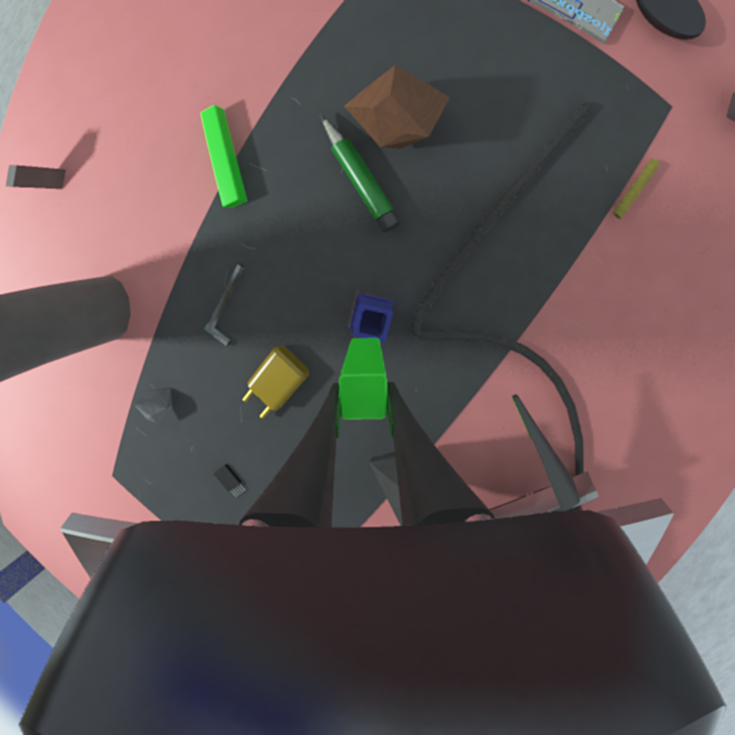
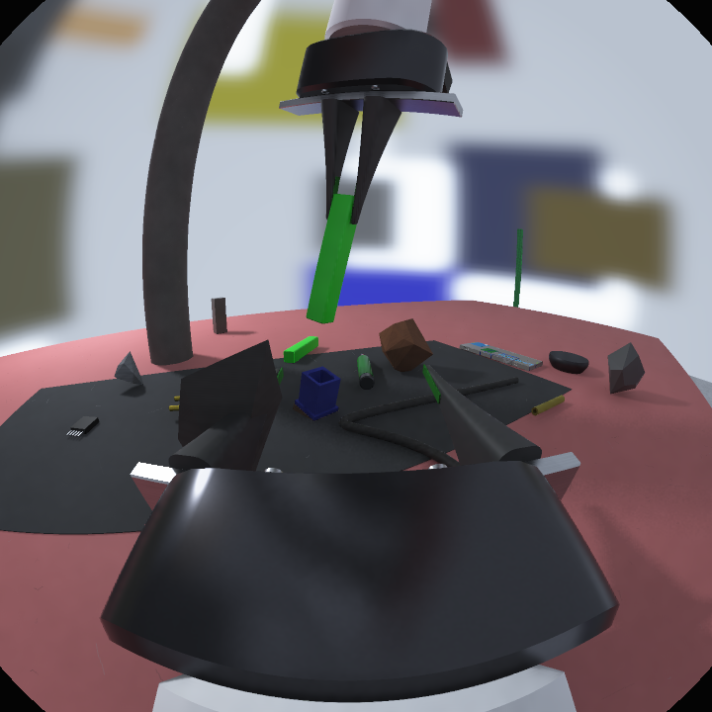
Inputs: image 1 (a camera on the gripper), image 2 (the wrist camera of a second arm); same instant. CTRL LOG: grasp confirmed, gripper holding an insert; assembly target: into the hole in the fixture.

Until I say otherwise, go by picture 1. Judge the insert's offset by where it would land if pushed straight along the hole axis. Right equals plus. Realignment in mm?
5.1 mm
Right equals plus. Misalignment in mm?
-5.1 mm
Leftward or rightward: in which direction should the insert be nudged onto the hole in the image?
Rightward
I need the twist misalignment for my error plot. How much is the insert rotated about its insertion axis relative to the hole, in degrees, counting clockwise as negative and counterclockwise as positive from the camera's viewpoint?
15°
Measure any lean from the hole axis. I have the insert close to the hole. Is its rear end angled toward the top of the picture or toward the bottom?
Top
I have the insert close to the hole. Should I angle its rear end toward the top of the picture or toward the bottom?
Bottom
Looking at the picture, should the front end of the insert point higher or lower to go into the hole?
higher
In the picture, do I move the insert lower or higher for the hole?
Move it higher in the picture.
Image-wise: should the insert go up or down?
Up
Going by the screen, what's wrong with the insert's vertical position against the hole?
It's low
